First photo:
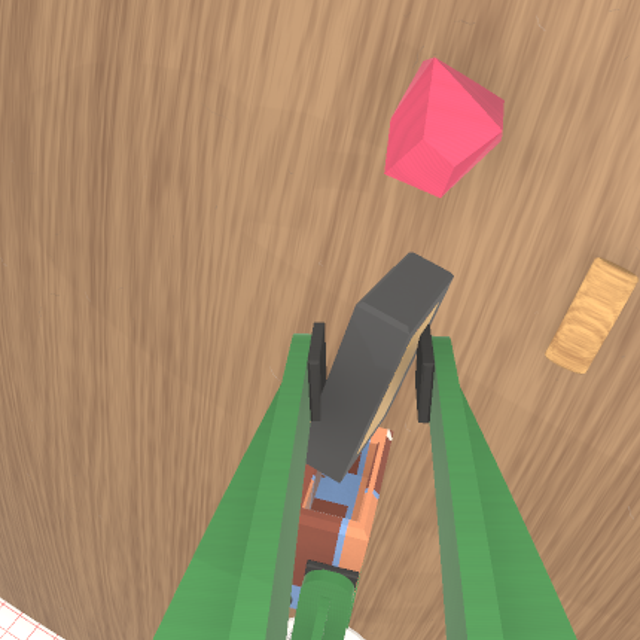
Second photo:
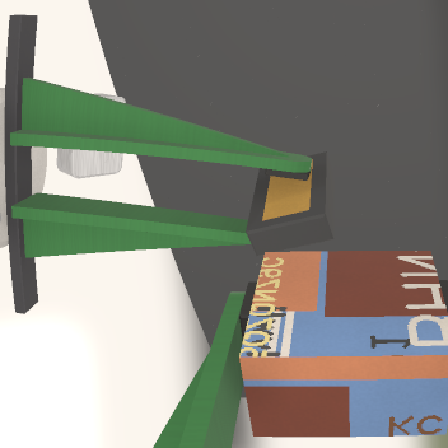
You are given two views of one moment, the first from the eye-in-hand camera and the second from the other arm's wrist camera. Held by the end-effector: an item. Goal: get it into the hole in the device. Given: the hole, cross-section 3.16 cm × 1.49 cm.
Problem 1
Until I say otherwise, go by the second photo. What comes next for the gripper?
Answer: Swing the item's back end 2° to the right and 9° further from the camera, pivoting on its leading end. Turn it 14° anticlockwise, as seen from its back end. Move the item 17.2 mm to the right and 2.5 mm nearer to the camera. Then push it straight in.
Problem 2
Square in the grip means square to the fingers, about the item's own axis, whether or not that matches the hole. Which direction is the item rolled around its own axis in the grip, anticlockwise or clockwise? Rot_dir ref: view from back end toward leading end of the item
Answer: clockwise
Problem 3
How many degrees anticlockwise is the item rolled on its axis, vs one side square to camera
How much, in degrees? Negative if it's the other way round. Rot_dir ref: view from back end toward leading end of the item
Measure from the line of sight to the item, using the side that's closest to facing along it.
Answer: -22
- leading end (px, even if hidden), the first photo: [343, 437]
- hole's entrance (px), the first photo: [343, 472]
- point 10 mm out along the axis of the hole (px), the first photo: [347, 448]
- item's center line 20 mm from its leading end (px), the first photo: [370, 378]
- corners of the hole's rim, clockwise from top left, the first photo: [330, 431], [377, 442], [357, 519], [305, 506]
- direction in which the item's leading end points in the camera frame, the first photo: [-0.32, 0.71, 0.62]
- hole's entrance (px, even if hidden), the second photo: [340, 283]
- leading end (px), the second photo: [289, 236]
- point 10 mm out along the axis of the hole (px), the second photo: [341, 266]
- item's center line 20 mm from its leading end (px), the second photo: [293, 204]
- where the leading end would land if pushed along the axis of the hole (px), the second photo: [280, 285]
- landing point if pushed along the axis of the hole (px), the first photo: [328, 517]
